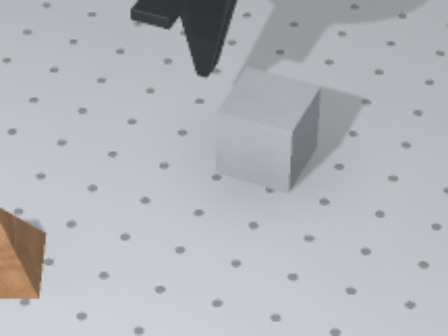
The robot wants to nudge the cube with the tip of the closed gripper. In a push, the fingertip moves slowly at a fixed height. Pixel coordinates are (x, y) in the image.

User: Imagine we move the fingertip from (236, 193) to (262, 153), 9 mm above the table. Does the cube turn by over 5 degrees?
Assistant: No.
